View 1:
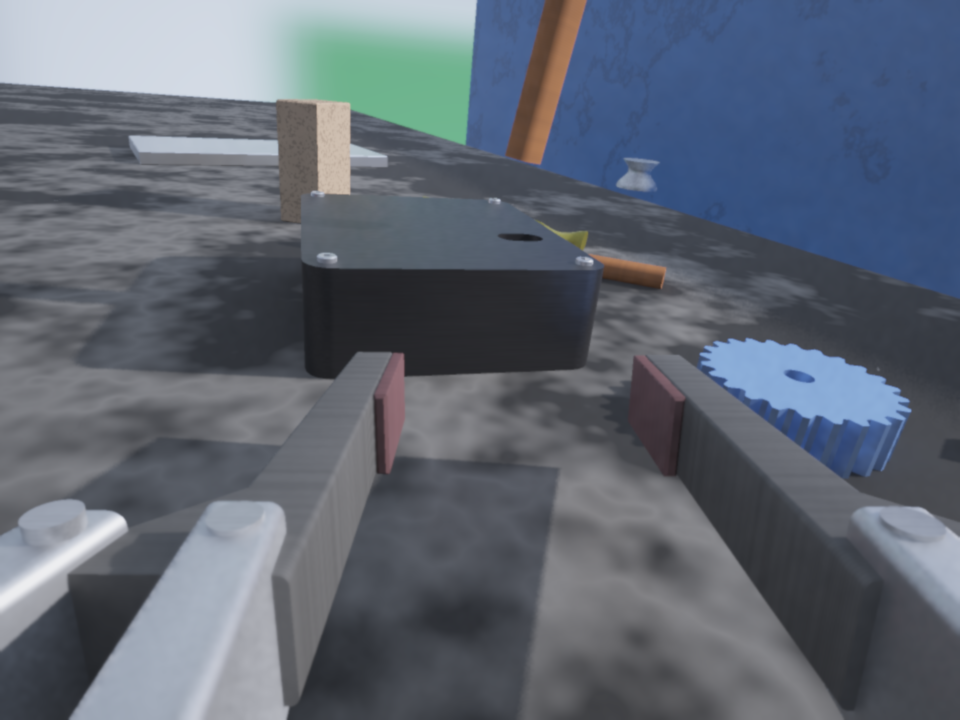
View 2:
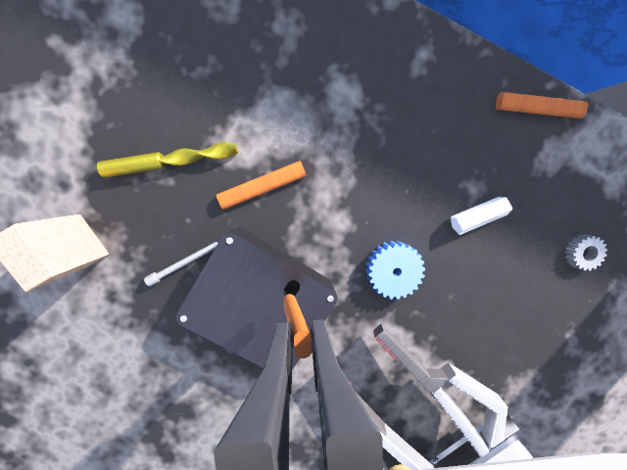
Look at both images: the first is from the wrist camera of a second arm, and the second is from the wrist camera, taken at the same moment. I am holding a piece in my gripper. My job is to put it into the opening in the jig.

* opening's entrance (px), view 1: (520, 237)
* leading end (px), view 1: (522, 159)
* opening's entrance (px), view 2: (291, 289)
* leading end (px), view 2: (289, 303)
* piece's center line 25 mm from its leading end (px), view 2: (293, 315)
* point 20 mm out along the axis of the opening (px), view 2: (291, 300)
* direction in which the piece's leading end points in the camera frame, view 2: [-0.16, -0.04, 0.99]
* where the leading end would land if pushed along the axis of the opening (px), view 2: (290, 291)
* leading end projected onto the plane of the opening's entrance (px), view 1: (513, 237)
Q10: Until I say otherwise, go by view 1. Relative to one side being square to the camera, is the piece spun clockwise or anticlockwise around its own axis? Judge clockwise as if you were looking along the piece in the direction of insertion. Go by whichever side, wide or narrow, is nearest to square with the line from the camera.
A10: clockwise
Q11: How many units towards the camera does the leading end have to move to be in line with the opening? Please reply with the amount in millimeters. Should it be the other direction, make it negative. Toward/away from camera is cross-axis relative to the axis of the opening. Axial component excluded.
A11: -0.6
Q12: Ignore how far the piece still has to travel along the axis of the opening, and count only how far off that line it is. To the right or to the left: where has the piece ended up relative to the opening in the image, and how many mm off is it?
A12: To the left, 1.8 mm
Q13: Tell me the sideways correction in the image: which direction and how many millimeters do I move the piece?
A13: Right, 1.8 mm
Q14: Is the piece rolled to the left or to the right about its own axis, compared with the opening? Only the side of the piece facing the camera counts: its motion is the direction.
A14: right
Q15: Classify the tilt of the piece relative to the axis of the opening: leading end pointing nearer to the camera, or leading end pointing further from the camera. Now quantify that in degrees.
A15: nearer, 2°
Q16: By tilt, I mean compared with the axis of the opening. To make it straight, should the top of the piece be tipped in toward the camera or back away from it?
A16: It should be tipped 2 degrees in toward the camera.
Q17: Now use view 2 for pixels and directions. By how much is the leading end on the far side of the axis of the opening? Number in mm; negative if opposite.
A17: 1.6
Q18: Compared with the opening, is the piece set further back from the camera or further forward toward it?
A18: Further back
